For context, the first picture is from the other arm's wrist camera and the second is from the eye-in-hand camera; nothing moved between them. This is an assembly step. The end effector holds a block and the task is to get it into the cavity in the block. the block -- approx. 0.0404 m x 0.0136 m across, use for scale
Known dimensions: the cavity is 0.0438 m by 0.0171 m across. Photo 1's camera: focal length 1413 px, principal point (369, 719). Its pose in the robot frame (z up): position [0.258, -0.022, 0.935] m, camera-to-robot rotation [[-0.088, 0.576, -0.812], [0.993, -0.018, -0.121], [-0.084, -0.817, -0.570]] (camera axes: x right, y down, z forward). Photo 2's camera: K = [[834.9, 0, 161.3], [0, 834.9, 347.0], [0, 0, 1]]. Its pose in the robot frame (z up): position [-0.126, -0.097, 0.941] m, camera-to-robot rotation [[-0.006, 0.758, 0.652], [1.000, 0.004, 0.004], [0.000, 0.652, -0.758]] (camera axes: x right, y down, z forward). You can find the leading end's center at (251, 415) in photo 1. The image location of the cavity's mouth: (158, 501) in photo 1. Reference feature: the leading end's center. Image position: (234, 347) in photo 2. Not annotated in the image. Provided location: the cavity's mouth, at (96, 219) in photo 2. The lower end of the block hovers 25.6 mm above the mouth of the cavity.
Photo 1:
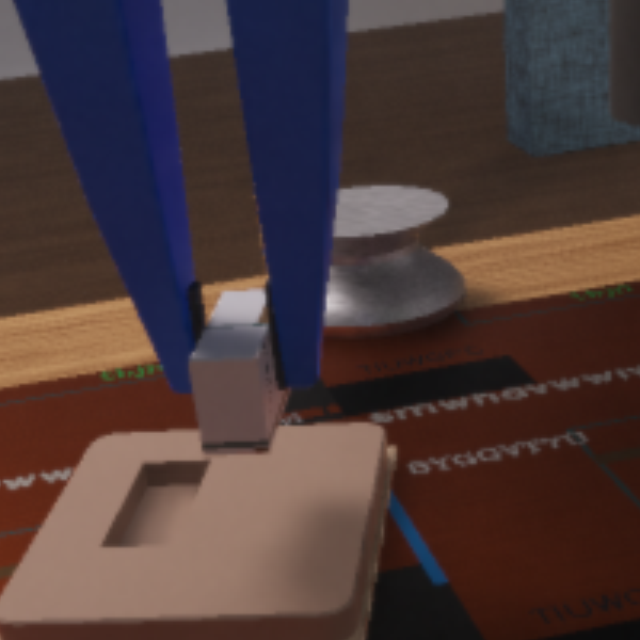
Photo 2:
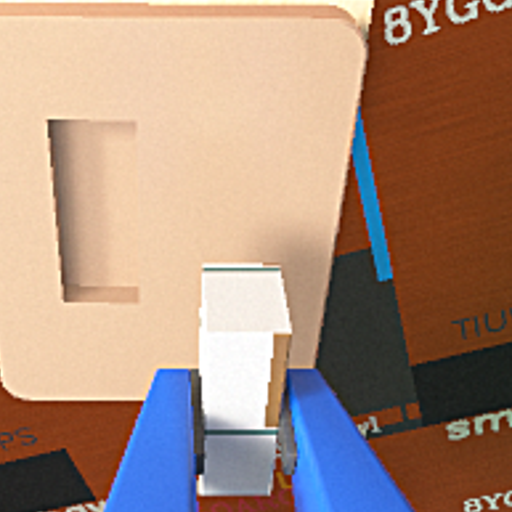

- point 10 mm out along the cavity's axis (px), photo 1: (150, 461)
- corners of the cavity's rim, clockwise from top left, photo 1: (143, 462), (211, 459), (175, 545), (99, 547)
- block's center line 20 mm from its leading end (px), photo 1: (238, 323)
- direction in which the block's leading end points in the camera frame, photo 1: [0.08, 0.82, 0.57]
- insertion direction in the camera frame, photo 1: [0.08, 0.82, 0.57]
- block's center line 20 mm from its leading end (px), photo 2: (241, 421)
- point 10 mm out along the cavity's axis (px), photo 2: (93, 246)
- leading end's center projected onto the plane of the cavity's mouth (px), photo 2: (226, 271)
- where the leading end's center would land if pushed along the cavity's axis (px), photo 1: (267, 523)

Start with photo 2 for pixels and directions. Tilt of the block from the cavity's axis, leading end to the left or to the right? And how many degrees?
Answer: 0°

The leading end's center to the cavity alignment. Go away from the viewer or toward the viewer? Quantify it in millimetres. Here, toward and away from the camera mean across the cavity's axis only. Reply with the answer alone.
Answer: toward, 13.3 mm

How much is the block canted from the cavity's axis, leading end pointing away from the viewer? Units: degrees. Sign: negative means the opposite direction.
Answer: 0

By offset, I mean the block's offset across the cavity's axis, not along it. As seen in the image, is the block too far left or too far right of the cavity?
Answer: Too far right

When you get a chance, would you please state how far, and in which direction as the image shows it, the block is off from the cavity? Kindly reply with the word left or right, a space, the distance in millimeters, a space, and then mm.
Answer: right 27.5 mm

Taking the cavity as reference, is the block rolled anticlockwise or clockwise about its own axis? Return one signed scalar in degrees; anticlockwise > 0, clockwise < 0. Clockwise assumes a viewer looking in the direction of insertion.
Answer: 0

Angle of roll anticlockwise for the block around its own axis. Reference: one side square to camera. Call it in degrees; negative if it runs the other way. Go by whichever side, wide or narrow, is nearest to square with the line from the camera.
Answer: -8
